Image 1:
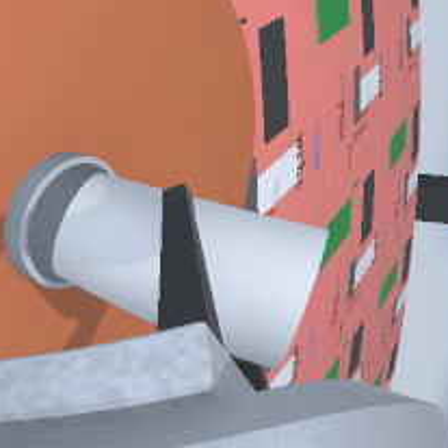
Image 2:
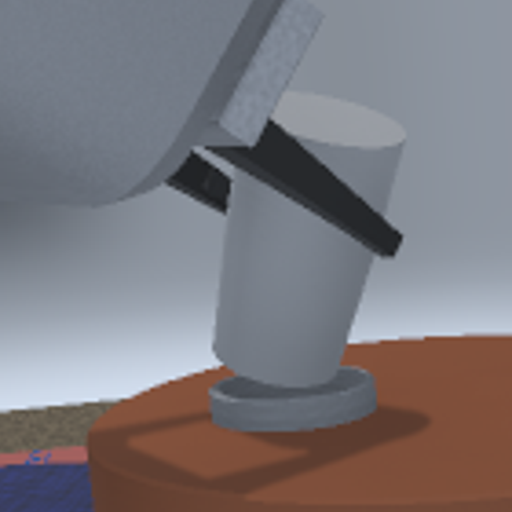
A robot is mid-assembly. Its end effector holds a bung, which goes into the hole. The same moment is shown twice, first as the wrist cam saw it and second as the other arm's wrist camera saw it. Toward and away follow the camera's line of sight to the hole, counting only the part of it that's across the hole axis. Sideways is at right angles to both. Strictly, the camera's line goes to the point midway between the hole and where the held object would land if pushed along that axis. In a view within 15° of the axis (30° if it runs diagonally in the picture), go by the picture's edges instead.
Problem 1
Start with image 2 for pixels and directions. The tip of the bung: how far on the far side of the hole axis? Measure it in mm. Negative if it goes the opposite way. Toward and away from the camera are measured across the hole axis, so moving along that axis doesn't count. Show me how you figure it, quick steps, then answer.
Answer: Image 2: tip at (275, 357), hole at (291, 381)
Image 1: tip at (82, 225), hole at (77, 224)
Let g be the gap along the axis, d the offset away from image 2's camera, and s the offset to the right in image 2
s ≈ -2.5 mm
In image 2 it looks 4.6 mm out along the axis: 0.98 g + 0.21 d = 4.6
In image 1 it looks -0.2 mm across the axis (down is positive): -0.79 d - 0.62 s = -0.2
Solving: g = 4.2 mm, d = 2.2 mm
So: +2.2

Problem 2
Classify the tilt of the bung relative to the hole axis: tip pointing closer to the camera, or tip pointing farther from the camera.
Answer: farther

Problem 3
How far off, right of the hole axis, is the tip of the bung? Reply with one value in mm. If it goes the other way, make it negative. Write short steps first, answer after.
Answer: Tip at (275, 357), hole at (291, 381)
Gap along the axis ≈ 4.2 mm
Pushed straight in, it lands at (277, 380)
Its miss has a component of 14.0 px left
Scale that way ≈ 5.65 px/mm
Offset = 14.0 / 5.65 = 2.5 mm
So: -2.5

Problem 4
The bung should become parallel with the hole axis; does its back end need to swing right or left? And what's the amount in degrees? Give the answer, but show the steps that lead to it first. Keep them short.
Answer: Tip at (275, 357)
30 mm back along its center line: (307, 200)
If it were straight, that would be at (260, 188)
The difference has a component of 46.0 px right
At about 5.84 px/mm, that's 46.0 / 5.84 = 7.9 mm
Its back end leans asin(7.9 / 30) = 15° that way, so its tip points left
So: left, 15 deg
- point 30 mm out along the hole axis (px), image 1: (199, 265)
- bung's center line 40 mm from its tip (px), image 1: (278, 293)
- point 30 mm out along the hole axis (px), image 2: (276, 212)
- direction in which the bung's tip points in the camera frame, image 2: [-0.17, 0.83, 0.54]
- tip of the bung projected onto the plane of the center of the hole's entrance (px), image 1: (67, 219)
